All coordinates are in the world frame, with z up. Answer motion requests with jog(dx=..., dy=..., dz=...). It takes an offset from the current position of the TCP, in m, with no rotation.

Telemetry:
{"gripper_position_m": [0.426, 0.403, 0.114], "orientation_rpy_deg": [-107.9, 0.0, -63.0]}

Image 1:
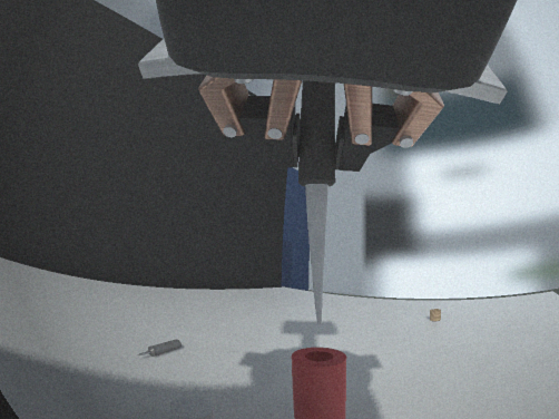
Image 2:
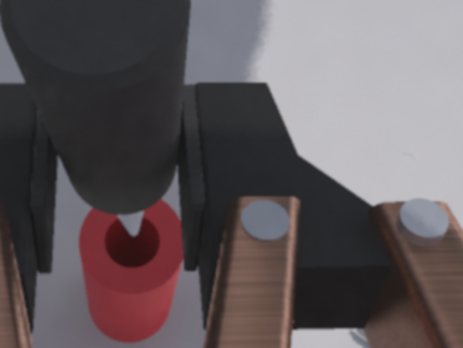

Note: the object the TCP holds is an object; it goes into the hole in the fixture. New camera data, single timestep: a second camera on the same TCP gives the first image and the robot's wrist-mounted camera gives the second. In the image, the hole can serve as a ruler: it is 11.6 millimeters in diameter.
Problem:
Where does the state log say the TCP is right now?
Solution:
[0.426, 0.403, 0.114]
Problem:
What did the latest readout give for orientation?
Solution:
[-107.9, 0.0, -63.0]
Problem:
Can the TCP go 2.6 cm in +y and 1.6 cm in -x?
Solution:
jog(dx=-0.016, dy=0.026, dz=0.000)
